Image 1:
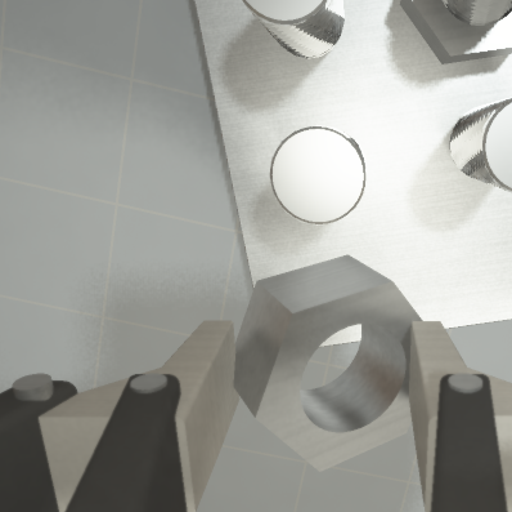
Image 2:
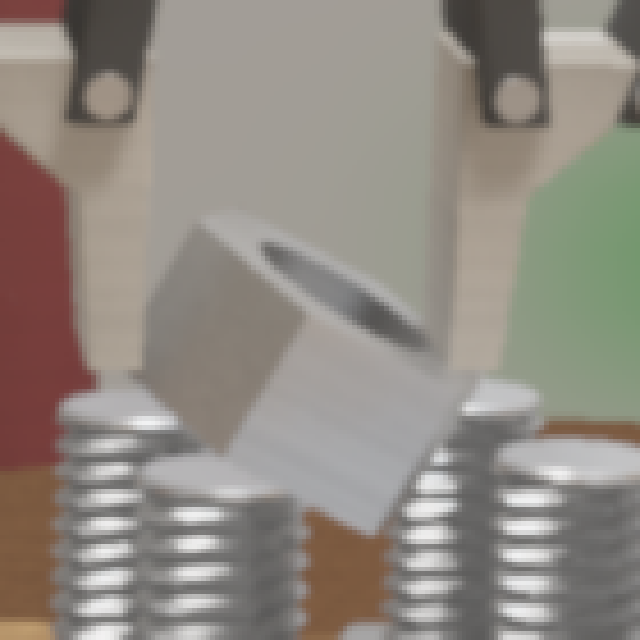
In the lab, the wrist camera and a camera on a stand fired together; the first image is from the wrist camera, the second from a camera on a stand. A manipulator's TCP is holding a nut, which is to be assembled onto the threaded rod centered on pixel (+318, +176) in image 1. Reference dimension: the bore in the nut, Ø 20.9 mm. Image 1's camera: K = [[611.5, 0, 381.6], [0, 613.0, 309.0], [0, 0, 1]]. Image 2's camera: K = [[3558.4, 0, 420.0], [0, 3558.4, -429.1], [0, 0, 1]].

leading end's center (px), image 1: (315, 341)
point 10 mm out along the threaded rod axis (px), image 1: (314, 179)
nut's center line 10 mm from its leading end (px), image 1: (337, 362)
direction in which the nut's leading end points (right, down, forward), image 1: [-0.50, -0.34, 0.79]
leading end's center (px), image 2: (260, 437)
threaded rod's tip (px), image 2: (222, 471)
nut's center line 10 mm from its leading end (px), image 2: (309, 354)
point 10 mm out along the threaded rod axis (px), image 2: (225, 381)
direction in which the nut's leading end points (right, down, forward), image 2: [-0.52, 0.86, -0.01]
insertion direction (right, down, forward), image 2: [-0.03, 1.00, -0.04]
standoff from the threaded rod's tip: 10 mm
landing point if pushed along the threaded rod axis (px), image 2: (257, 536)
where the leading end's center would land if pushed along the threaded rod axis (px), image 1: (318, 326)
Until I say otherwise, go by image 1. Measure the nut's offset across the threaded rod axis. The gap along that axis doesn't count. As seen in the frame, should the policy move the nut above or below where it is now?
Above
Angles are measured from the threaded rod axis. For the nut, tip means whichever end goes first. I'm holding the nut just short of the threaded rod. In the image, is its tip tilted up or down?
Up
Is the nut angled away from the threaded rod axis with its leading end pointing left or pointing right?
left
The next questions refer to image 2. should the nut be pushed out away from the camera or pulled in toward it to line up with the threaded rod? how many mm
pushed out away from the camera, 31 mm
